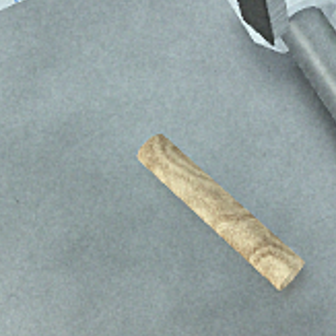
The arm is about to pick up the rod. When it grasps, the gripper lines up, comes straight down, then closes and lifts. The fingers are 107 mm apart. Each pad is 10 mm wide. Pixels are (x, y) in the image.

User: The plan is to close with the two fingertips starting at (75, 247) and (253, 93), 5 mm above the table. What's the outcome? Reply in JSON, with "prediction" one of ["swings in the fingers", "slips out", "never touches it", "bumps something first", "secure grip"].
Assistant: {"prediction": "secure grip"}
